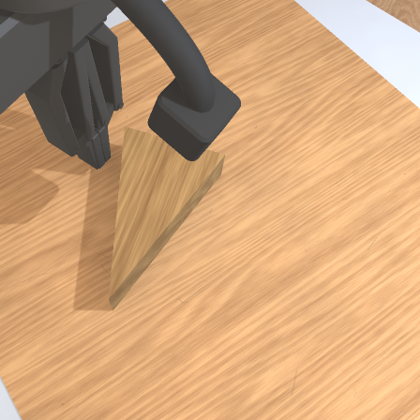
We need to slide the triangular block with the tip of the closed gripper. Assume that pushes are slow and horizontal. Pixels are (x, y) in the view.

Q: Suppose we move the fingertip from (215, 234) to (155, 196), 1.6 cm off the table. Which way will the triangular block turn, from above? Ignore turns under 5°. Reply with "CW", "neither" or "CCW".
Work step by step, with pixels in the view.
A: In the view, it goes mostly left.
The center of mass is at (154, 197).
The push's line passes through the center of mass.
Pushing left, through the center of mass, slides it with almost no turn.
Answer: neither
